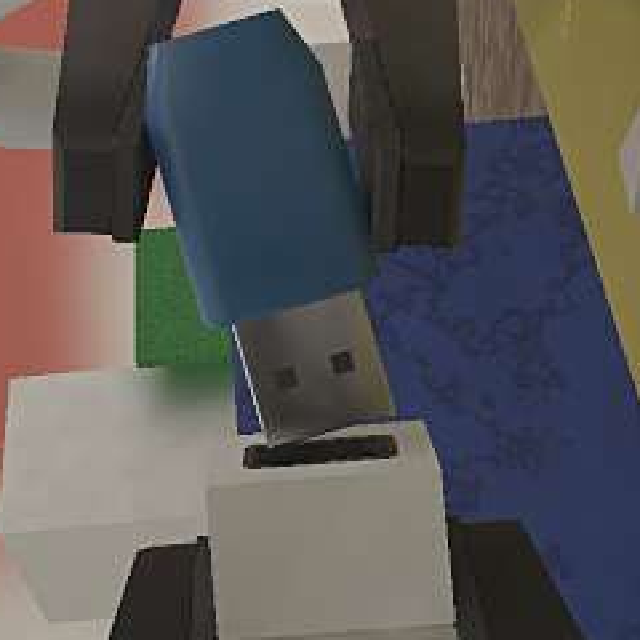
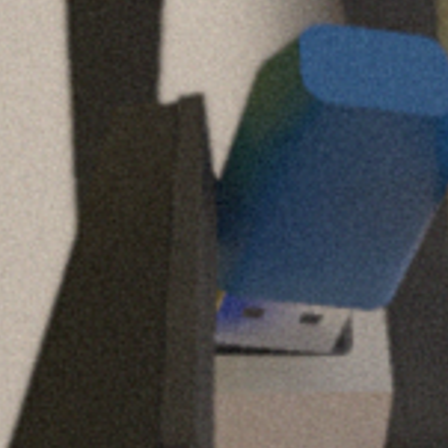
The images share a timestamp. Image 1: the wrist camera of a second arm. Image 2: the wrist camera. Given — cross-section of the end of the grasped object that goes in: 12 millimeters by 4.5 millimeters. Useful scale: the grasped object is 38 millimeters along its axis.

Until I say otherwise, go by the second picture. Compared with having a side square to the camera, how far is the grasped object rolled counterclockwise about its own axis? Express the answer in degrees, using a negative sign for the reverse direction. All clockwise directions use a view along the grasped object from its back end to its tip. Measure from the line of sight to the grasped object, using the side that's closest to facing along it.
25
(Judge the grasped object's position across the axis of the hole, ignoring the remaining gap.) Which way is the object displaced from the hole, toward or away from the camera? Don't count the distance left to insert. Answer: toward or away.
toward
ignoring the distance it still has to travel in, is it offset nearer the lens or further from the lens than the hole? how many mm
nearer the lens, 1.4 mm
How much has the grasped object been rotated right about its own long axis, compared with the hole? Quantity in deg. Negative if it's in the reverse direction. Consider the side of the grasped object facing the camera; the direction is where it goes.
0
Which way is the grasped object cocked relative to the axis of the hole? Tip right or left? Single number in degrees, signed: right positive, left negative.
-11
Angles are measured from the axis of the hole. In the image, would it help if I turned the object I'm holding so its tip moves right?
Yes
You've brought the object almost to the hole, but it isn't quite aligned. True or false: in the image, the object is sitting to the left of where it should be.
True
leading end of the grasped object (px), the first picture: [331, 424]
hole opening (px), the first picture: [319, 451]
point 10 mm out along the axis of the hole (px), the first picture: [309, 340]
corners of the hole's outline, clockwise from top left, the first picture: [252, 447], [385, 437], [389, 455], [251, 466]
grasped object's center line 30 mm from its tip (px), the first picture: [239, 108]
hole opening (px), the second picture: [278, 321]
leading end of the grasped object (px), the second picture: [266, 323]
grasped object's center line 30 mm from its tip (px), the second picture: [351, 128]
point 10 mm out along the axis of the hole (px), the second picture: [283, 261]
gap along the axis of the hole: 1.9 mm
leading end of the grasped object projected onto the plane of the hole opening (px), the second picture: [265, 334]
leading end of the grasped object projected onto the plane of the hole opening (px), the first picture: [333, 445]
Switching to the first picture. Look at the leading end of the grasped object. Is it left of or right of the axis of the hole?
right
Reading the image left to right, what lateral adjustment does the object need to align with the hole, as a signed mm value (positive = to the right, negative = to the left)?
-1.3 mm
